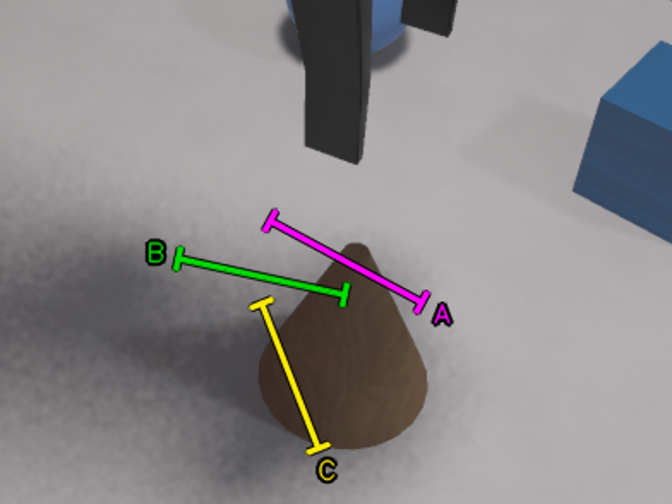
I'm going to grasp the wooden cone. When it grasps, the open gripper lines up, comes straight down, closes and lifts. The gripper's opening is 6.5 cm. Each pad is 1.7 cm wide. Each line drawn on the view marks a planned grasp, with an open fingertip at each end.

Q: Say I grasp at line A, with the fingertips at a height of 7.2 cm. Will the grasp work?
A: Yes
